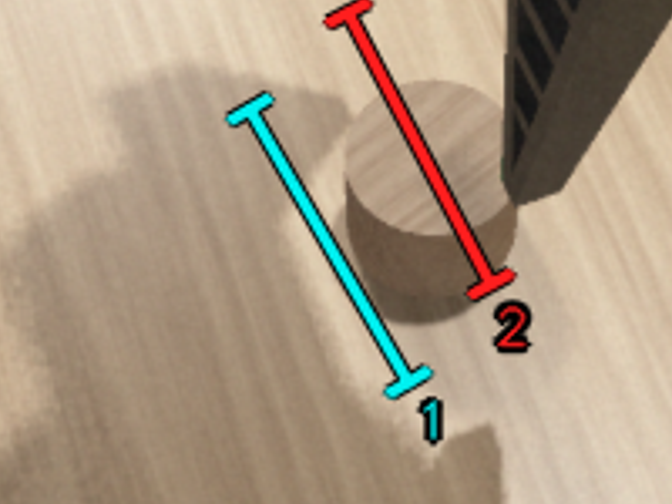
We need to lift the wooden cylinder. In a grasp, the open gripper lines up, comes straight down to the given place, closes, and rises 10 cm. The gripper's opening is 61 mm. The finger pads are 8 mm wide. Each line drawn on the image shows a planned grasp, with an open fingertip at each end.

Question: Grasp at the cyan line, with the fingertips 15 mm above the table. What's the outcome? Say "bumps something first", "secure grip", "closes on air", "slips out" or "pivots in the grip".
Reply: closes on air
